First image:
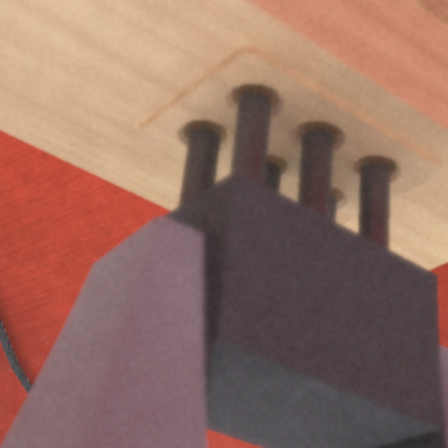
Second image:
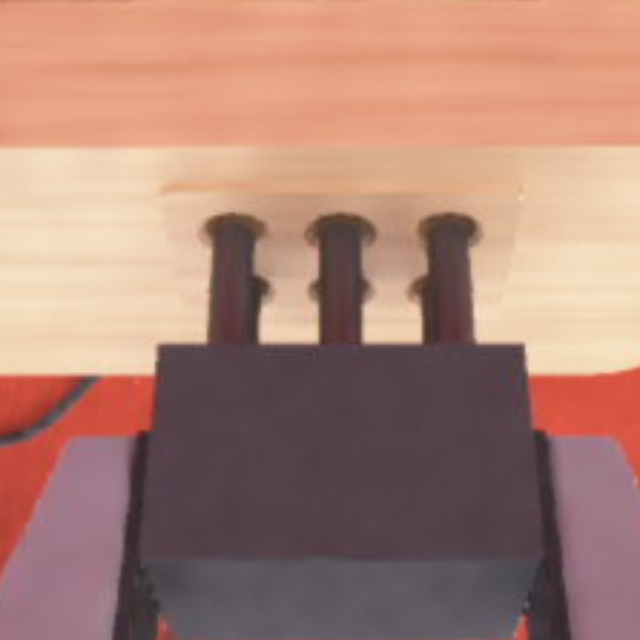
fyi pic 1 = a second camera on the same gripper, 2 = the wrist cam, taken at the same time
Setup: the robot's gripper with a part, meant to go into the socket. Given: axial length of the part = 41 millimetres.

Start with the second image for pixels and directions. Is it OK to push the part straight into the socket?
Yes. It's lined up and straight, so slide it straight in.
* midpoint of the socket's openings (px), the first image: (291, 153)
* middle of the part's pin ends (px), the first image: (291, 154)
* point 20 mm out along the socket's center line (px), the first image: (282, 269)
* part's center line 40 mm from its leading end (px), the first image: (272, 407)
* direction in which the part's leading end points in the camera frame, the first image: [0.07, -0.83, 0.55]
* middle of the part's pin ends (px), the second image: (340, 264)
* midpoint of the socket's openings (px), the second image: (340, 263)
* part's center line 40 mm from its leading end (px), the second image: (341, 599)
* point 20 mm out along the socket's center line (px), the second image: (341, 417)
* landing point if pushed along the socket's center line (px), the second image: (340, 263)
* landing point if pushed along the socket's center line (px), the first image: (291, 153)
